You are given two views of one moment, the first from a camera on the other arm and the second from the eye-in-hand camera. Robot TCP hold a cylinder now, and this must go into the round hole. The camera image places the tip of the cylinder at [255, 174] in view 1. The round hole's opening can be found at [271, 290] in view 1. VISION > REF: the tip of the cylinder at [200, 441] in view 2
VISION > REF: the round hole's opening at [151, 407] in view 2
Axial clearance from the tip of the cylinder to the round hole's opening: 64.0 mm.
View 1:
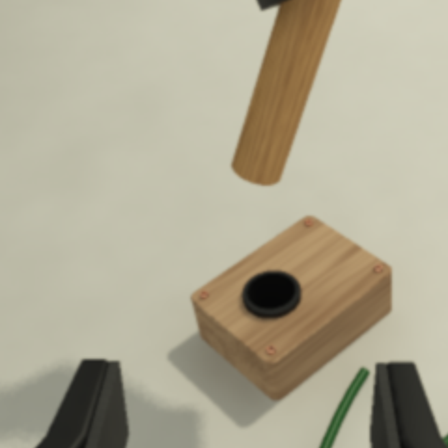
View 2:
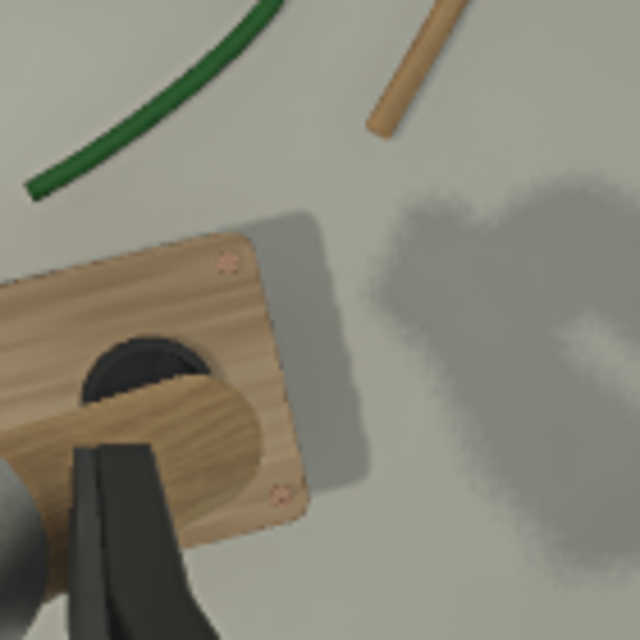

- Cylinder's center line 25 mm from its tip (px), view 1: [275, 112]
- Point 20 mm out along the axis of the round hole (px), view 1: [266, 257]
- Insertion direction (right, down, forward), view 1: [0.10, 0.71, 0.70]
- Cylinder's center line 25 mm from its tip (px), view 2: [134, 469]
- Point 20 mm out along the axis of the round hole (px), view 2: [163, 418]
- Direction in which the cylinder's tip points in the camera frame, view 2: [0.46, -0.02, 0.89]
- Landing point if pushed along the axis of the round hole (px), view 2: [151, 400]
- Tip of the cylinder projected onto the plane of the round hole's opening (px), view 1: [272, 292]

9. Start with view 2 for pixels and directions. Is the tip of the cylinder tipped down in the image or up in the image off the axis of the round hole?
Up

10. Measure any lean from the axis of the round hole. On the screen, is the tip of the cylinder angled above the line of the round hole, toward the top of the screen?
Yes

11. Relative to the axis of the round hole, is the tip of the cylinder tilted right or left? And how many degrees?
27° right

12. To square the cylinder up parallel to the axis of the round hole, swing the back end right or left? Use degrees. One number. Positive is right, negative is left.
27
